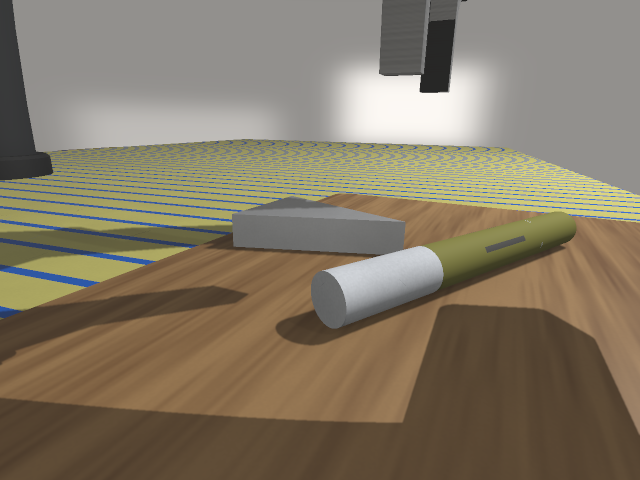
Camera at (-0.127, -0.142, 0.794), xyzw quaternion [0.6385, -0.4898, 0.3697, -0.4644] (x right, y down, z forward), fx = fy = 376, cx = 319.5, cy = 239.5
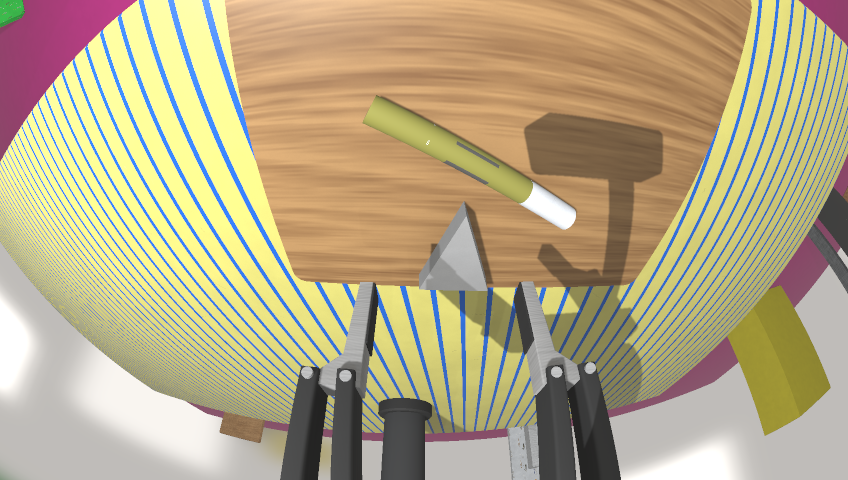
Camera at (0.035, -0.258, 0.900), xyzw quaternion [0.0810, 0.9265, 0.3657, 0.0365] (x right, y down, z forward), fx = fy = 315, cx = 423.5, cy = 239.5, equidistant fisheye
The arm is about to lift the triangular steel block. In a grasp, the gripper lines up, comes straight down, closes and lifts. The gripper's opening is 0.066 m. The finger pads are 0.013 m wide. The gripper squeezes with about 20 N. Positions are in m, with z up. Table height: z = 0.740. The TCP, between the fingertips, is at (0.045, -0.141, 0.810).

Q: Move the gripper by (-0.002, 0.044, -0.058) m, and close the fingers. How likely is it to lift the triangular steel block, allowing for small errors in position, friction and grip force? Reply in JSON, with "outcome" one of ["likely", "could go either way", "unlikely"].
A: {"outcome": "could go either way"}

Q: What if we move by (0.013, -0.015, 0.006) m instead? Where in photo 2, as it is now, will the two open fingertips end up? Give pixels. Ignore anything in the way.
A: (338, 283) and (491, 284)

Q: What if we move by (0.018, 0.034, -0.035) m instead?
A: (370, 281) and (475, 282)

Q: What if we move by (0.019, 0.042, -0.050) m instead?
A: (376, 272) and (472, 273)

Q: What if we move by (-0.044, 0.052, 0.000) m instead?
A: (476, 336) and (578, 330)

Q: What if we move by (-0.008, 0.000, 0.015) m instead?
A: (391, 316) and (538, 314)

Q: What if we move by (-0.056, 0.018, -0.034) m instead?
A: (488, 252) and (591, 252)

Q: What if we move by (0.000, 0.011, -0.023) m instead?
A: (387, 269) and (507, 269)

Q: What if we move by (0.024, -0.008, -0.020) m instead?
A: (332, 255) and (461, 256)
